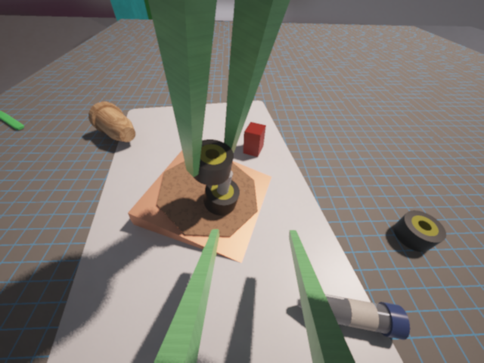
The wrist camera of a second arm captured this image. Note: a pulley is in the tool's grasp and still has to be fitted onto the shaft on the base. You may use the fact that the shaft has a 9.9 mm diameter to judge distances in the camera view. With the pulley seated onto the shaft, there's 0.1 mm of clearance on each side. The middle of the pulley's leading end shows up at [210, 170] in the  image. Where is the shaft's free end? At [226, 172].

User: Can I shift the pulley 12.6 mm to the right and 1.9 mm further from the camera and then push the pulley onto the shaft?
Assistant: Yes. It's already straight, so go ahead.
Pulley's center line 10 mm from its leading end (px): [211, 161]
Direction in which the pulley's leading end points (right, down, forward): [-0.18, 0.60, 0.78]
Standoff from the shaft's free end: 0.8 mm
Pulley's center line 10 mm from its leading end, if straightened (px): [212, 161]
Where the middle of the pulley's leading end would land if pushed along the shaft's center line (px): [210, 170]
